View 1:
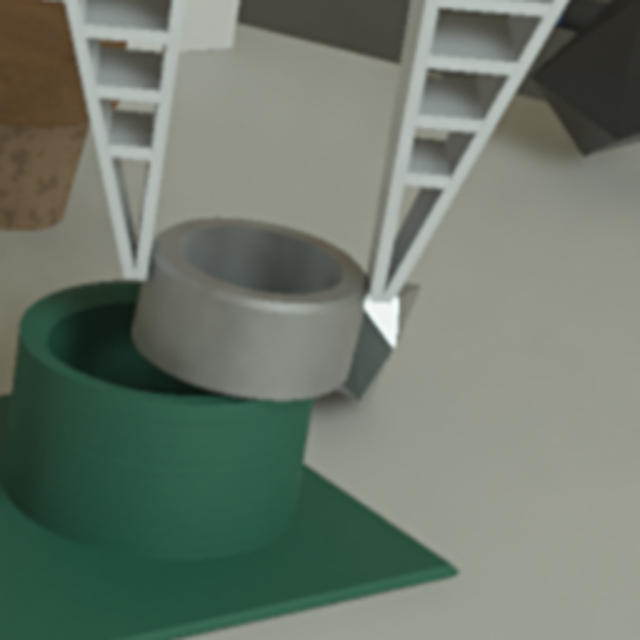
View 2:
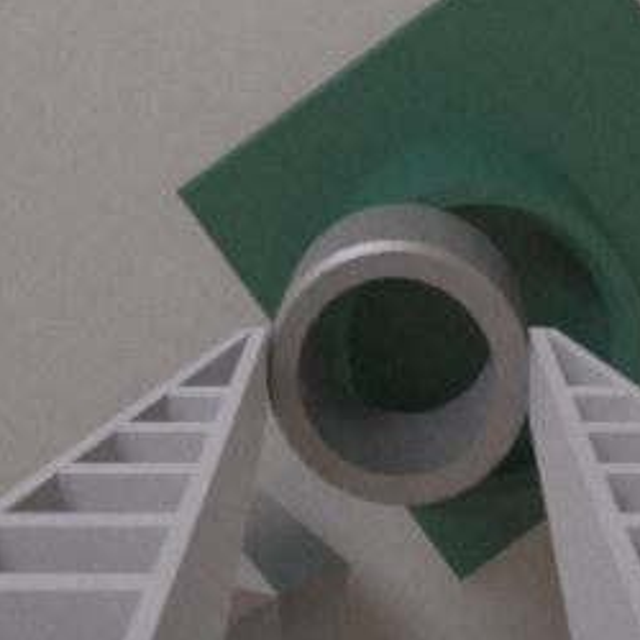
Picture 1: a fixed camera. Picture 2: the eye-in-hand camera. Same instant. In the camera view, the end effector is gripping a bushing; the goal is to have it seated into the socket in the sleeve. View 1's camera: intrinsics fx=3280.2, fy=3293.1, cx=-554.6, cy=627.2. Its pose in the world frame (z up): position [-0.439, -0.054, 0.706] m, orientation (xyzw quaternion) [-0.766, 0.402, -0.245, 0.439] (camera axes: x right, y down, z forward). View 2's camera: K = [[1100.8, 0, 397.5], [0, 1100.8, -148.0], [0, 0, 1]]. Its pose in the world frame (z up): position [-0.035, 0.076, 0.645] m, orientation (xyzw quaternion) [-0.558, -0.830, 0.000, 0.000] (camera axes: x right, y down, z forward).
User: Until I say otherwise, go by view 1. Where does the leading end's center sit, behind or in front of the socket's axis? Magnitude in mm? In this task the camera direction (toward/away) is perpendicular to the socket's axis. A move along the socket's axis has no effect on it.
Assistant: in front, 3.8 mm
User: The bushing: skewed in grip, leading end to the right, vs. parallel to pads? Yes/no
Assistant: no
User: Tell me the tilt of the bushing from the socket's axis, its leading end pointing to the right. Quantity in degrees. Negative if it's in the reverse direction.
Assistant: -4.1
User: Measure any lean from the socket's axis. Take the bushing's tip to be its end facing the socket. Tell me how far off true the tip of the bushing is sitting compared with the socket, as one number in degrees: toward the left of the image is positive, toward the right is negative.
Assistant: 4.1°
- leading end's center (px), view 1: [239, 350]
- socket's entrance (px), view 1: [168, 339]
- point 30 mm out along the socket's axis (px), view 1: [194, 163]
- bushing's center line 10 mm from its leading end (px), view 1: [253, 292]
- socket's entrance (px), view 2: [481, 350]
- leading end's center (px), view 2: [404, 324]
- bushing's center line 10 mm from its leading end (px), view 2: [399, 356]
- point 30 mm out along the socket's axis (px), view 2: [500, 468]
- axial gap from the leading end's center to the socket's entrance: 1.4 mm
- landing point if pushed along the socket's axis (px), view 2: [404, 319]
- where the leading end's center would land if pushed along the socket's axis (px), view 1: [238, 358]
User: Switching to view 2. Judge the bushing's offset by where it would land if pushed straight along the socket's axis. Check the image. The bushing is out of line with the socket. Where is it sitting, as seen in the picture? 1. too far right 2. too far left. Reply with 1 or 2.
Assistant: 2
